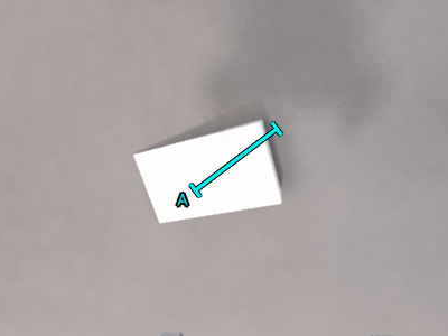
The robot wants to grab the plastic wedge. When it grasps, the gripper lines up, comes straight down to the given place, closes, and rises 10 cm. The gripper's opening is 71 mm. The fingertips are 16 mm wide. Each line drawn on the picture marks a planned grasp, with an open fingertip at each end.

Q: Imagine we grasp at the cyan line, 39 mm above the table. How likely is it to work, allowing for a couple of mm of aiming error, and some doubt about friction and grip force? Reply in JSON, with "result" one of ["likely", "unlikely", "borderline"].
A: {"result": "unlikely"}
